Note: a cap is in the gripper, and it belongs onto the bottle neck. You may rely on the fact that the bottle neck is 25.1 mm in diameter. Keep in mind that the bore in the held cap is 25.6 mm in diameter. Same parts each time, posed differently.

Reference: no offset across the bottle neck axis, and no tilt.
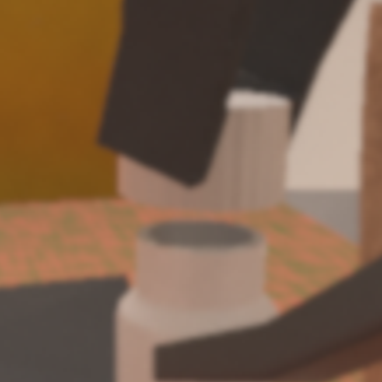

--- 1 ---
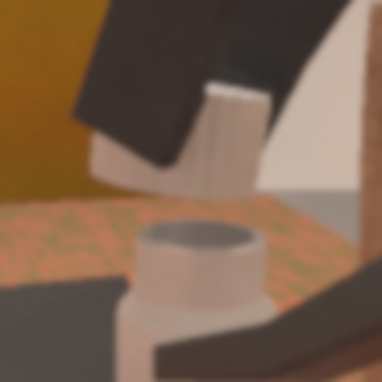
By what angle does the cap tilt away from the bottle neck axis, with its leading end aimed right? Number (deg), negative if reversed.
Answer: -6

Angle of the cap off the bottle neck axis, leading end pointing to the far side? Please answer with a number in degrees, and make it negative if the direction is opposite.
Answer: -1

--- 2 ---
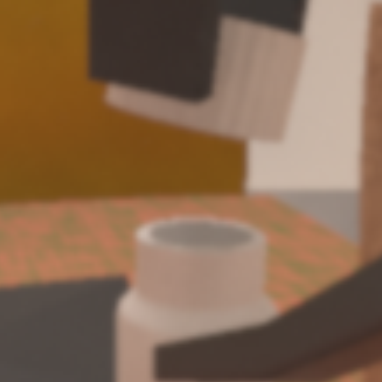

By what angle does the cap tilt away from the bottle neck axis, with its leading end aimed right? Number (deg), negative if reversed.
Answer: -12

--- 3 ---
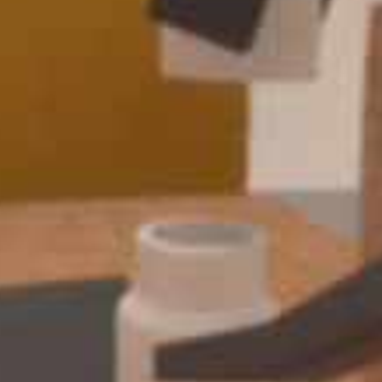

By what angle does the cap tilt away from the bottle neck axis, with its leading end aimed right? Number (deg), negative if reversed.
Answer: 0

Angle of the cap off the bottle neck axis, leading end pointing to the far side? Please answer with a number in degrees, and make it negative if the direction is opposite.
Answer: 0

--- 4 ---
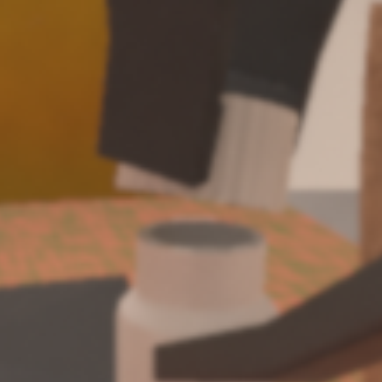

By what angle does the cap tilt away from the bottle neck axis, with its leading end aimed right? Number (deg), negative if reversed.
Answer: -7

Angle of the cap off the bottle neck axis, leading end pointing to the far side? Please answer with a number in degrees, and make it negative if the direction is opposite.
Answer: -13

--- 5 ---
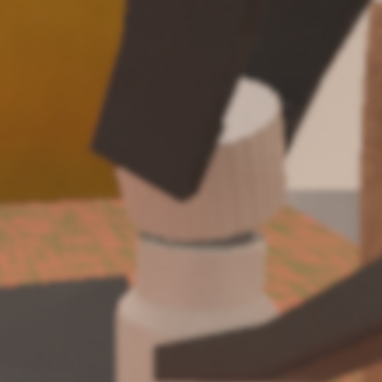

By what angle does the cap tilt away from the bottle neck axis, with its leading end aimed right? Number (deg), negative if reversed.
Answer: +9

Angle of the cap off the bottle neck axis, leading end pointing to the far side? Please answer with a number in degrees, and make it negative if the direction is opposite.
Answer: +19

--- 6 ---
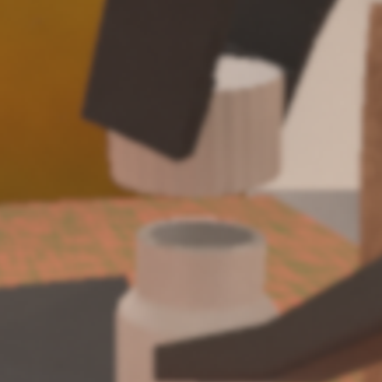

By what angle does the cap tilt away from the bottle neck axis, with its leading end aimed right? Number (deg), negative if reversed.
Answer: +3

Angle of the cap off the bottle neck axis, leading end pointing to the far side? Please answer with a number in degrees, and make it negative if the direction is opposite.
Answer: +8

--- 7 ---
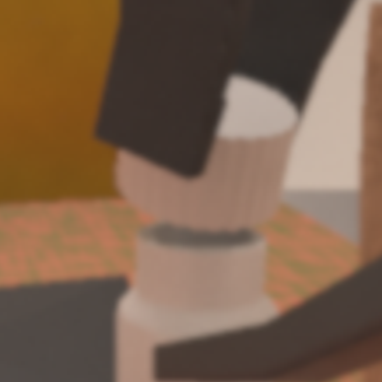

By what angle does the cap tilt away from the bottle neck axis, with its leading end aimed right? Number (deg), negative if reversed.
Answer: -7

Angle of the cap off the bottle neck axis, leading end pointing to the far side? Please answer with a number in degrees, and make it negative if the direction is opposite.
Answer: +16
